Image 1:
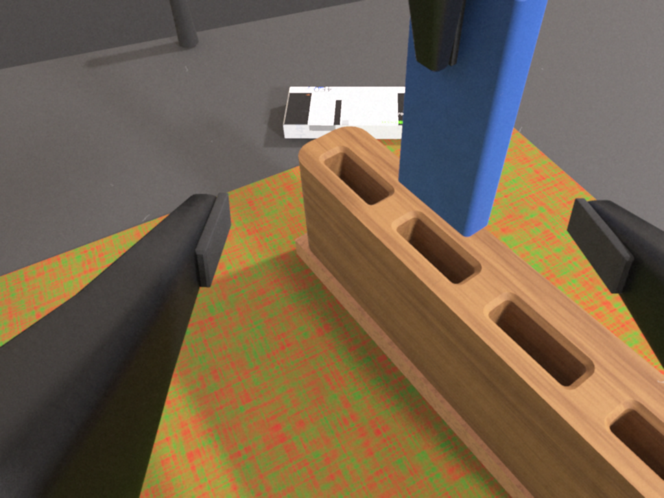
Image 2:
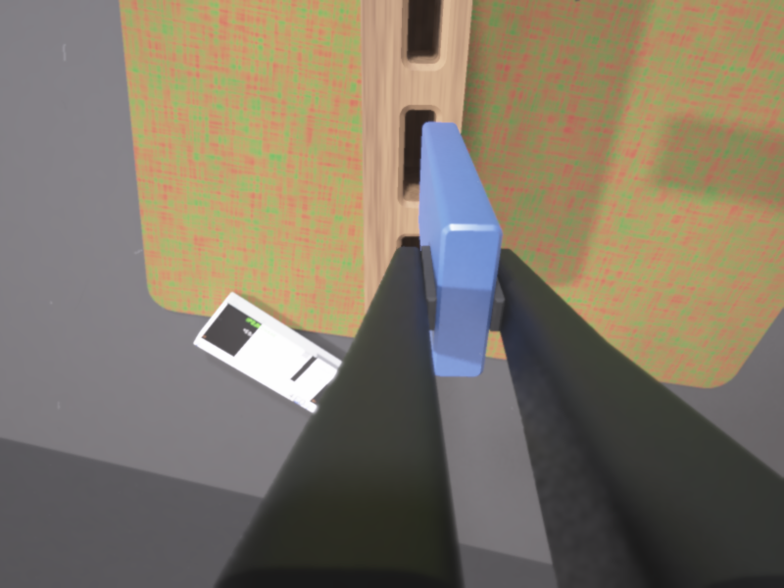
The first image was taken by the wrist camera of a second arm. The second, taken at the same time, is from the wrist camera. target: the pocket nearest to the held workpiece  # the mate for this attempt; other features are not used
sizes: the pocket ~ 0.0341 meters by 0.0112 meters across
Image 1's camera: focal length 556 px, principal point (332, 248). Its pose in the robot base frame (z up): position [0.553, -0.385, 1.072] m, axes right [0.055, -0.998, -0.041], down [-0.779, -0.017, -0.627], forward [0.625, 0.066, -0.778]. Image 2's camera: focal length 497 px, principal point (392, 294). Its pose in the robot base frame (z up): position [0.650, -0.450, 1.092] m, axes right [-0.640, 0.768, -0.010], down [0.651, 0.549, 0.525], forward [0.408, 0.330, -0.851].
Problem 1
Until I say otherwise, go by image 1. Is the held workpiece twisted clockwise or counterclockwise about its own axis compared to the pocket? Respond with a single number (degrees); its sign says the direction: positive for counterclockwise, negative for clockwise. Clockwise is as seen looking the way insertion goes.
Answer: 0

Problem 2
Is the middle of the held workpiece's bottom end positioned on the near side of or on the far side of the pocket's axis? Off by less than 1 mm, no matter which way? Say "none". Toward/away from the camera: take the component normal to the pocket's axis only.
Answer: near side
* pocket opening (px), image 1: (434, 245)
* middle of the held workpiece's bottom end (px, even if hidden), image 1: (441, 202)
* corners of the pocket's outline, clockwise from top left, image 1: (394, 225), (416, 212), (478, 267), (455, 282)
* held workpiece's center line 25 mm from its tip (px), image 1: (450, 142)
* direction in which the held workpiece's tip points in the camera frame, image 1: [0.04, 0.63, 0.78]
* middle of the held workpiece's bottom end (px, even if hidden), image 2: (436, 176)
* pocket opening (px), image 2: (419, 159)
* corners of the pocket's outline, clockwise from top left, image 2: (405, 110), (437, 111), (431, 203), (402, 202)
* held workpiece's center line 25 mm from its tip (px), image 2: (443, 206)
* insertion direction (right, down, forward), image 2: [0.01, -0.52, 0.85]
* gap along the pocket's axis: 29 mm
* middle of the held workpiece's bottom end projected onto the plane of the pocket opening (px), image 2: (431, 150)
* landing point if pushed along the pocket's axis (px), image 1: (432, 257)

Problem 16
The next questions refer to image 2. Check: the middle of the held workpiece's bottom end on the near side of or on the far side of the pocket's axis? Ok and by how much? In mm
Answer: 2 mm to the near side

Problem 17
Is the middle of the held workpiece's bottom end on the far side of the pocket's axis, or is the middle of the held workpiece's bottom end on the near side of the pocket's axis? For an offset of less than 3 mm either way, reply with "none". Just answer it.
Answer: none
